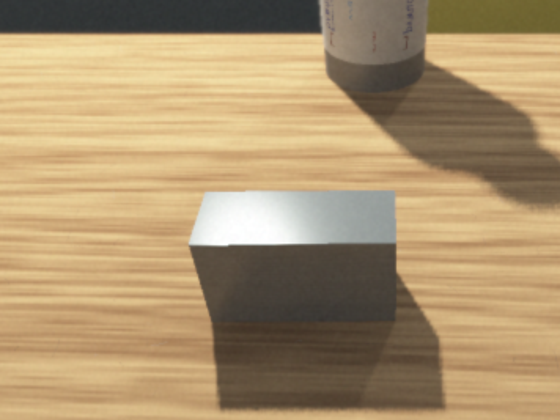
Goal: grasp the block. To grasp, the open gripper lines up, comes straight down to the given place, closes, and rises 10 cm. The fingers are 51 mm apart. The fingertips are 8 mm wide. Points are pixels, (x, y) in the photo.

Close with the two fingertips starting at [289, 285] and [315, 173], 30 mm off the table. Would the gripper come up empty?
No.
